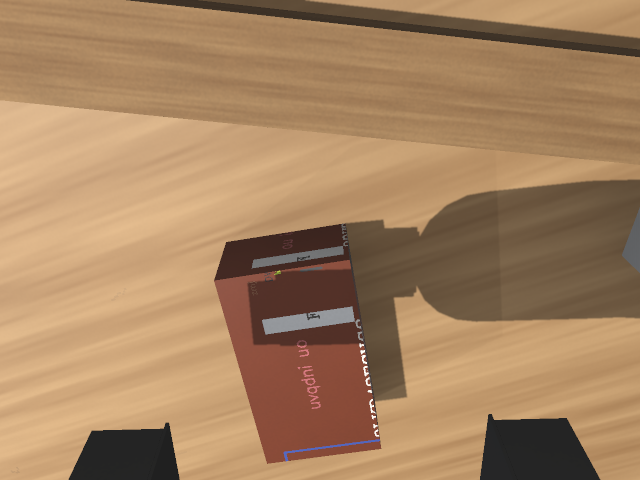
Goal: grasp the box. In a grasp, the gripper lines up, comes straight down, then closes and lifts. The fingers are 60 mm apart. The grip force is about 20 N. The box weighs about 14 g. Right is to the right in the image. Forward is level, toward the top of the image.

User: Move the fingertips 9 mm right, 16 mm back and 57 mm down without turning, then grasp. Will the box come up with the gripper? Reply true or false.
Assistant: false
